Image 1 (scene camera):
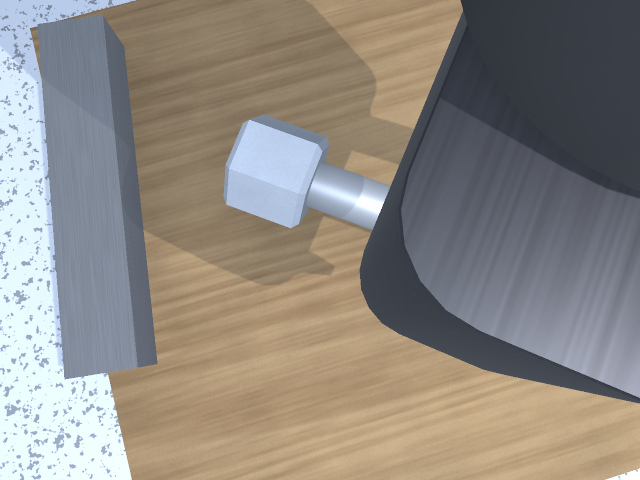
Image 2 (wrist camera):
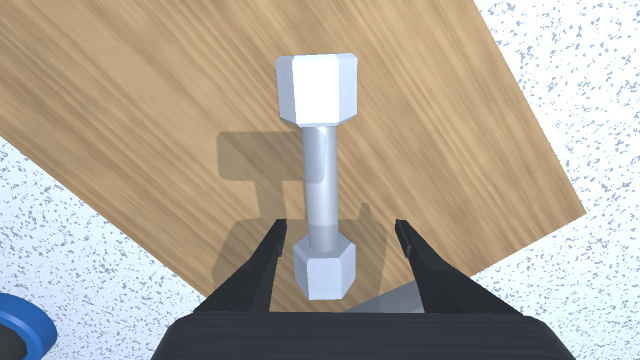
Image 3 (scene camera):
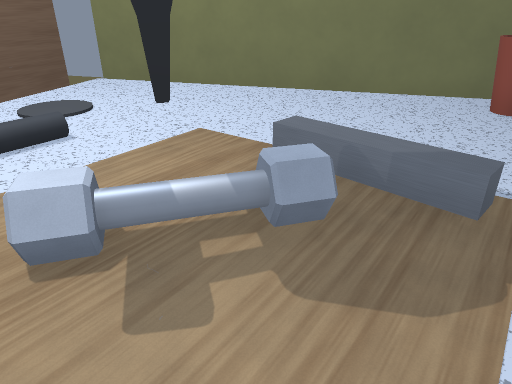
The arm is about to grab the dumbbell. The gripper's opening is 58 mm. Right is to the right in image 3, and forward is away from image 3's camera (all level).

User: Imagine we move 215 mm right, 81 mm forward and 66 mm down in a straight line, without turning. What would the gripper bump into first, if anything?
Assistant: The solid steel bar
